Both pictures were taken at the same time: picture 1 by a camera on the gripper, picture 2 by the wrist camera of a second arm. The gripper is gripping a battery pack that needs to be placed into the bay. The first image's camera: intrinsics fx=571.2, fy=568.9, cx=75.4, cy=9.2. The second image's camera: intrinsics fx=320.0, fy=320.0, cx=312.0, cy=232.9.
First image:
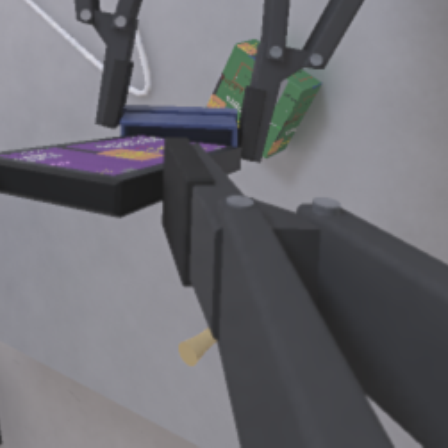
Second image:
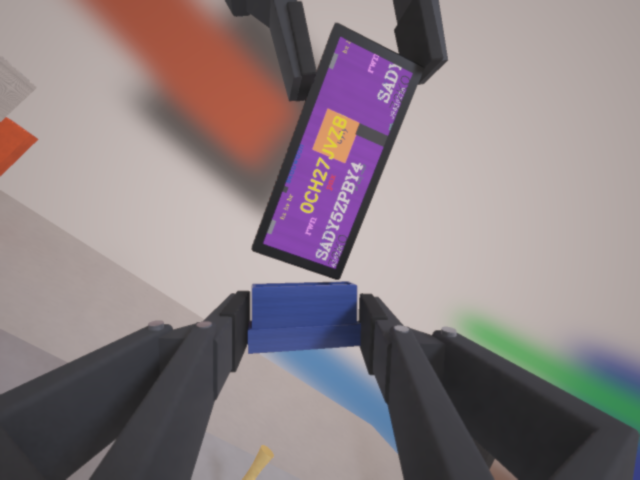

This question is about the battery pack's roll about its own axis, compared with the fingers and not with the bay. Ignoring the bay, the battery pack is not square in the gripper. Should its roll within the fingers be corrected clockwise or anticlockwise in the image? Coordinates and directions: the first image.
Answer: Anticlockwise
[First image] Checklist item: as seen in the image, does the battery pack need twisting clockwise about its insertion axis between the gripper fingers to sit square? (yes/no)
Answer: No
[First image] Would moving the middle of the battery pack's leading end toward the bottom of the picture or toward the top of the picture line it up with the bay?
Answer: Up
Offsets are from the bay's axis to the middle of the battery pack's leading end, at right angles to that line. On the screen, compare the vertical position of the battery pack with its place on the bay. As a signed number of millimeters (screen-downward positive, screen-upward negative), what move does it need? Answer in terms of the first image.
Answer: -2.6 mm
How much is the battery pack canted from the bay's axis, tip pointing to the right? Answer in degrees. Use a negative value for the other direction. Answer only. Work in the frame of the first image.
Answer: 19
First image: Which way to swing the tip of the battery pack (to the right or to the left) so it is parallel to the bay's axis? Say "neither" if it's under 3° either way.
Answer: Left
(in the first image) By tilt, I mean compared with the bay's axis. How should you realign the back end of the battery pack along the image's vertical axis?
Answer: Tilt it down
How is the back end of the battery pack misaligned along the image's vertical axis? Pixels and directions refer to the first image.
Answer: Tilted up
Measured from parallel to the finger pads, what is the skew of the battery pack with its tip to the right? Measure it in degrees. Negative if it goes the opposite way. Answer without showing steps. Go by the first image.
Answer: 31
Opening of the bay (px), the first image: [177, 138]
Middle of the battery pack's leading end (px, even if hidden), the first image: [186, 150]
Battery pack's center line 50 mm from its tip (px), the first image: [129, 163]
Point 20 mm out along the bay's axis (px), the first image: [176, 152]
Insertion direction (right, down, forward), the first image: [0.20, -0.03, 0.98]
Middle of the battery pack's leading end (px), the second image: [295, 264]
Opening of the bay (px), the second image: [304, 284]
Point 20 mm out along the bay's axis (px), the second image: [304, 238]
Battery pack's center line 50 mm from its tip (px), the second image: [335, 158]
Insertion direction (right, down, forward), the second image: [0.00, 1.00, -0.01]
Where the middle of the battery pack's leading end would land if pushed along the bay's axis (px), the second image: [295, 283]
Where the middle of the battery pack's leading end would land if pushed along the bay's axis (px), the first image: [186, 145]
